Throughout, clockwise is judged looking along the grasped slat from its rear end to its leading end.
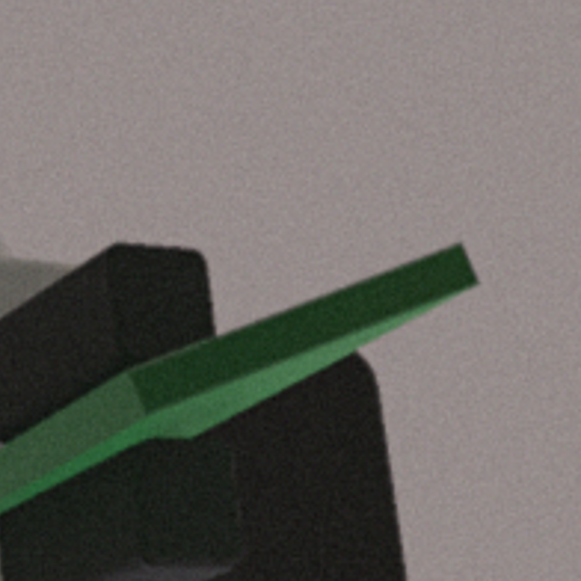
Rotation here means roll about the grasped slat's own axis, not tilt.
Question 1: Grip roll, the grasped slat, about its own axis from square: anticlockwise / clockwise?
Clockwise

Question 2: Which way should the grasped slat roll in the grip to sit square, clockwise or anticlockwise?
Anticlockwise
